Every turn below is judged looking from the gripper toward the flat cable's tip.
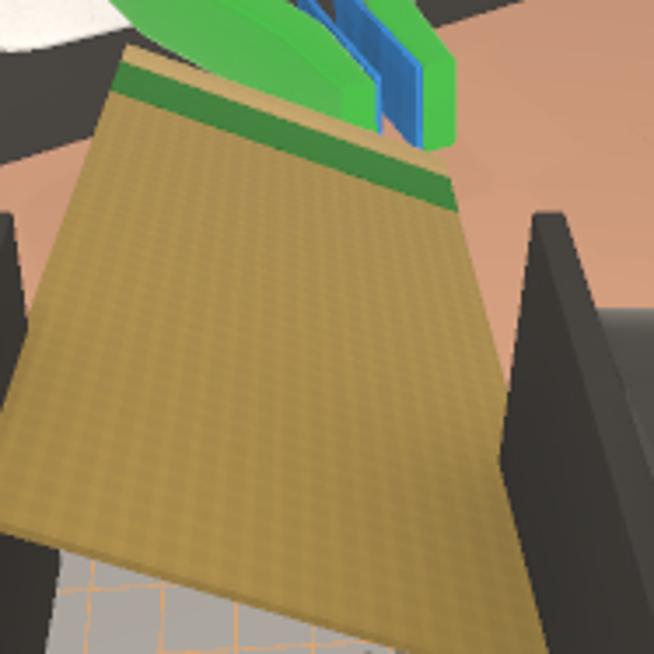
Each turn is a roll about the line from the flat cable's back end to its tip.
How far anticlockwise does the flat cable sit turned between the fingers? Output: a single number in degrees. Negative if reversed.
-21
